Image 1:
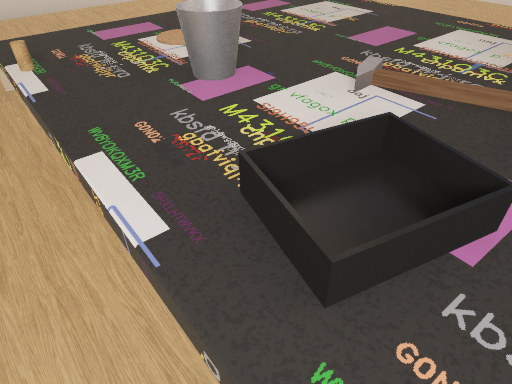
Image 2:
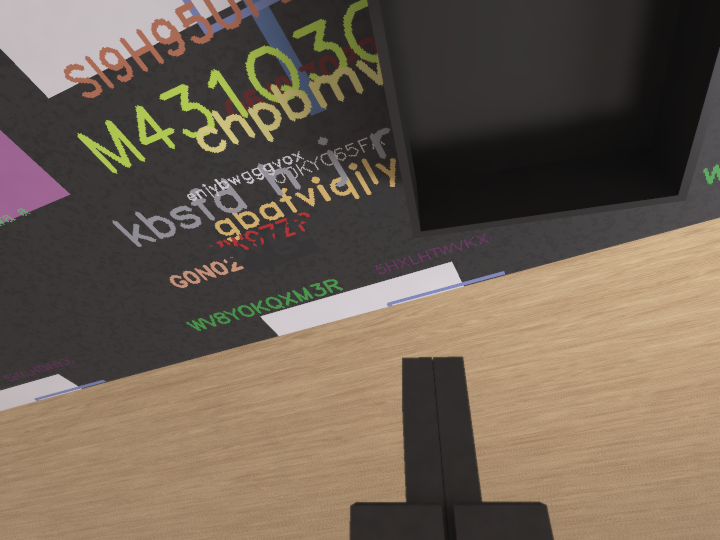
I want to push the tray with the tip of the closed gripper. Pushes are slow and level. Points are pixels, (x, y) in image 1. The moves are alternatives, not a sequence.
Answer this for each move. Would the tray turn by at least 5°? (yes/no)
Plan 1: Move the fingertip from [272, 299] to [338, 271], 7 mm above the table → yes
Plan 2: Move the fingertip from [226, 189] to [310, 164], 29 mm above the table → yes
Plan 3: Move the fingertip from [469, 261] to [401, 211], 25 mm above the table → no
